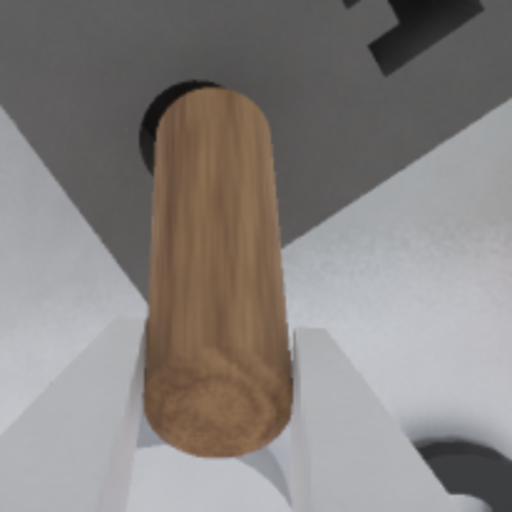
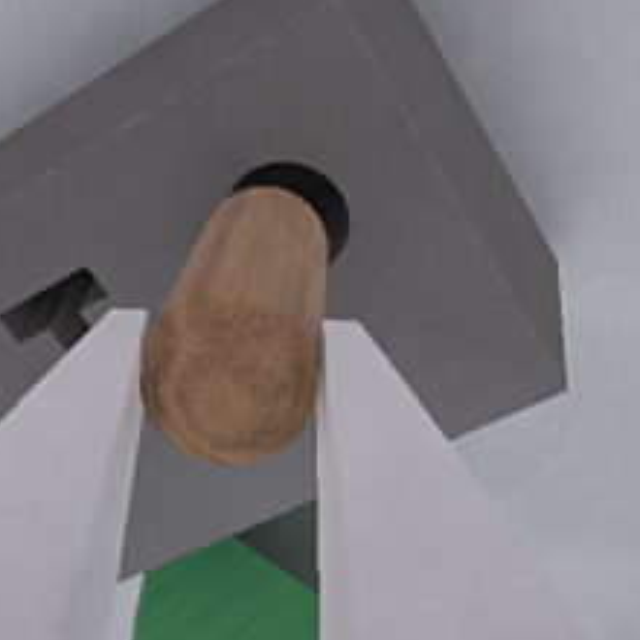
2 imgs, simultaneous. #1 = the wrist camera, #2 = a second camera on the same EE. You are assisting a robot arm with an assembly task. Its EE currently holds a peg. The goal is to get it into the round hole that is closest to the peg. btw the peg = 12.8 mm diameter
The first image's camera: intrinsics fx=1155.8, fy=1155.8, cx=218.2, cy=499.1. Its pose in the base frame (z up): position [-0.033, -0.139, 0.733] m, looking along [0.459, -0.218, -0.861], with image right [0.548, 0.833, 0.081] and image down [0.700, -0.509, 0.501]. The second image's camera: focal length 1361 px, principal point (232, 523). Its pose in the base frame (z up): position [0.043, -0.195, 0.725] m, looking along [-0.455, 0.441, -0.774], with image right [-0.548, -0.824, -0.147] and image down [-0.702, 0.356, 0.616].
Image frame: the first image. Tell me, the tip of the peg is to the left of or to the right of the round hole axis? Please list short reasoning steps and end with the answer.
Tip at (213, 135), round hole at (196, 139)
Gap along the axis ≈ 3.5 mm
Pushed straight in, it lands at (211, 128)
Its miss has a component of 14.8 px to the right
Scale that way ≈ 8.65 px/mm
Offset = 14.8 / 8.65 = 1.7 mm
=> right

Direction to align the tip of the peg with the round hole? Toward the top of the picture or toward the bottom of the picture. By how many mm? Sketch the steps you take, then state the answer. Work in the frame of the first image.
Tip at (213, 135), round hole at (196, 139)
Gap along the axis ≈ 3.5 mm
Pushed straight in, it lands at (211, 128)
Its miss has a component of 11.4 px toward the top of the picture
Scale that way ≈ 8.87 px/mm
Offset = 11.4 / 8.87 = 1.3 mm
=> down, 1.3 mm

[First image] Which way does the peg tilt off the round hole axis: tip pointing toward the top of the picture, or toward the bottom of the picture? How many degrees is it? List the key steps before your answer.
Tip at (213, 135)
30 mm back along its center line: (216, 292)
If it were straight, that would be at (238, 211)
The difference has a component of 84.2 px toward the bottom of the picture
At about 10.53 px/mm, that's 84.2 / 10.53 = 8.0 mm
Its rear end leans asin(8.0 / 30) = 15° that way, so its tip points toward the top of the picture
=> up, 15°

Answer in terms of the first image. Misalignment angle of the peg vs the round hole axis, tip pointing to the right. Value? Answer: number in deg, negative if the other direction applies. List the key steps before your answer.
Tip at (213, 135)
30 mm back along its center line: (216, 292)
If it were straight, that would be at (238, 211)
The difference has a component of 20.9 px to the left
At about 10.8 px/mm, that's 20.9 / 10.8 = 1.9 mm
Its rear end leans asin(1.9 / 30) = 4° that way, so its tip points to the right
=> 4
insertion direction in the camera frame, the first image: [-0.08, -0.50, 0.86]
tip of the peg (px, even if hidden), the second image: (265, 248)
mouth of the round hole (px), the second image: (286, 222)
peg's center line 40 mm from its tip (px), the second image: (234, 356)
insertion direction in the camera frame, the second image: [0.15, -0.62, 0.77]
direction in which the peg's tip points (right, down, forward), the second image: [0.08, -0.39, 0.92]
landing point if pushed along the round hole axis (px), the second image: (269, 232)

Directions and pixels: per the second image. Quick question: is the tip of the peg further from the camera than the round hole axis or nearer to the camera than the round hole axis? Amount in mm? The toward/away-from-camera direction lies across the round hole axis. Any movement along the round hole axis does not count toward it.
further, 1.6 mm

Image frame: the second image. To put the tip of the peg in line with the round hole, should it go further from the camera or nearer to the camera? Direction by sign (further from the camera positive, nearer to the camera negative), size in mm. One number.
-1.6
